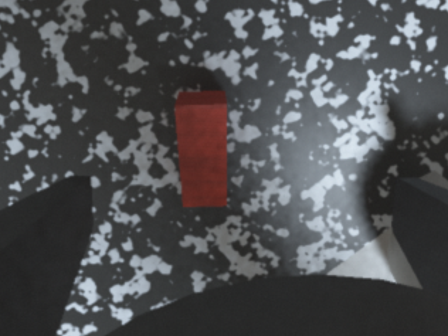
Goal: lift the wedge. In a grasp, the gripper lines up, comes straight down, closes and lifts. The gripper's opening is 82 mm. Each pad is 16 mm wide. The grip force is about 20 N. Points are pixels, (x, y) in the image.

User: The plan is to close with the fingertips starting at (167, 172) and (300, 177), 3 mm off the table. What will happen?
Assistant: It's held firmly, and lifts cleanly.
